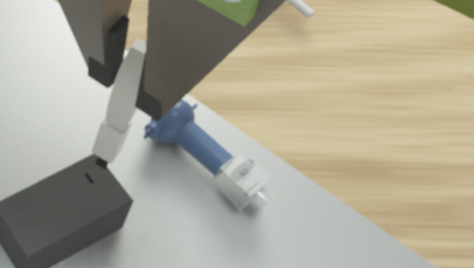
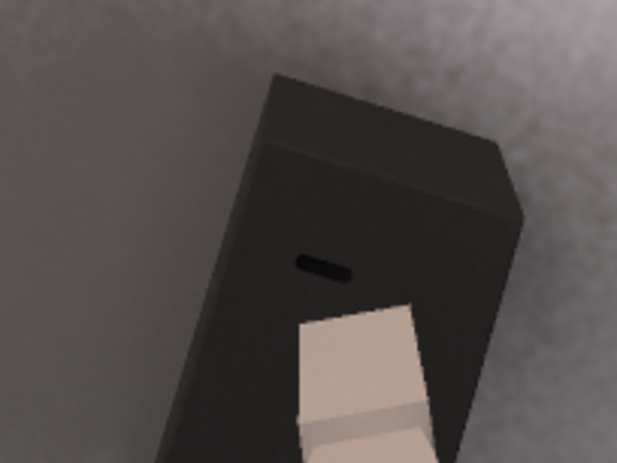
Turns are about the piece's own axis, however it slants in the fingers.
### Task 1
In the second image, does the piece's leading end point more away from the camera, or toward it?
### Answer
Away

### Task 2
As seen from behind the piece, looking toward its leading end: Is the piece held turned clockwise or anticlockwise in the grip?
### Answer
Anticlockwise

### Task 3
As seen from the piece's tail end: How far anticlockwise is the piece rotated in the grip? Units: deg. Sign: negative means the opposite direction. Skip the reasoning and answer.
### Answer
+9

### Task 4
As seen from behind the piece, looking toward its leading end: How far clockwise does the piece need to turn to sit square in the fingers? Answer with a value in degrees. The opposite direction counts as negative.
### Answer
+9
